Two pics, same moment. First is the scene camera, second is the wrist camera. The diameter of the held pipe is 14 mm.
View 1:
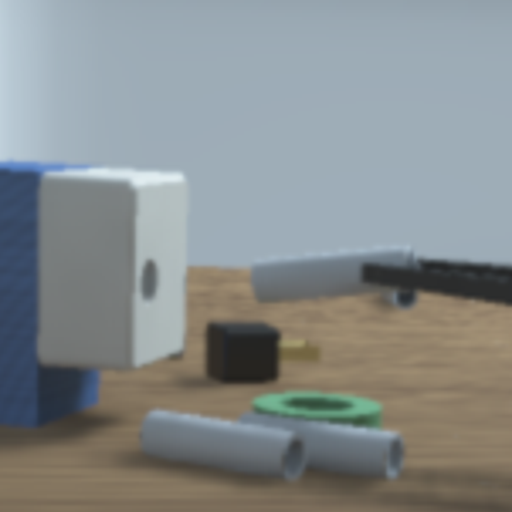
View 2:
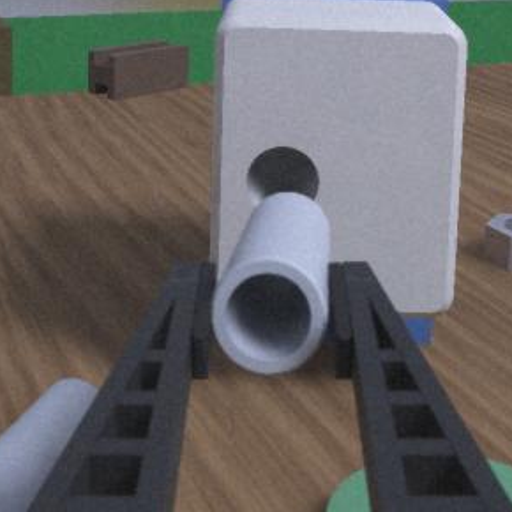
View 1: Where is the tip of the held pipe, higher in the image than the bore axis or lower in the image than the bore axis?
higher

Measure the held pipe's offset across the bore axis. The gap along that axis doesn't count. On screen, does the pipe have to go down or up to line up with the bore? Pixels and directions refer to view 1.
Down

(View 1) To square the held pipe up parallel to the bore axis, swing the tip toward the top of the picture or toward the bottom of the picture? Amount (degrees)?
9° up

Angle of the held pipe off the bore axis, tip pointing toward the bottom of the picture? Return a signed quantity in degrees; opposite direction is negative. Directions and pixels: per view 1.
9

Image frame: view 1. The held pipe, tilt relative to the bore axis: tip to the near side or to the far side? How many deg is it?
4° to the far side

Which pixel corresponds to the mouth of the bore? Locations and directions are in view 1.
(149, 281)

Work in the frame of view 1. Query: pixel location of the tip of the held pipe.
(259, 281)

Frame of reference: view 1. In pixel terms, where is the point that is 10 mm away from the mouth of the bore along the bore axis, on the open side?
(179, 283)

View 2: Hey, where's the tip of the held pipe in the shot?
(287, 234)

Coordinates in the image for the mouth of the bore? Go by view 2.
(282, 182)

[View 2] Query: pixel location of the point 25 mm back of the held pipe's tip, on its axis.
(279, 268)

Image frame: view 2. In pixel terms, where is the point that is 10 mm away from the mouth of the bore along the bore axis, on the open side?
(282, 198)

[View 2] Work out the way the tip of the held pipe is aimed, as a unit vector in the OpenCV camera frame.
[0.06, 0.04, 1.00]

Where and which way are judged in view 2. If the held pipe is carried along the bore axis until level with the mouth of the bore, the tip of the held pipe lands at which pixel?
(287, 169)

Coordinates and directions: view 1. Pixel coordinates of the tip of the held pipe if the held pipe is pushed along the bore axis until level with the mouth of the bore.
(150, 273)
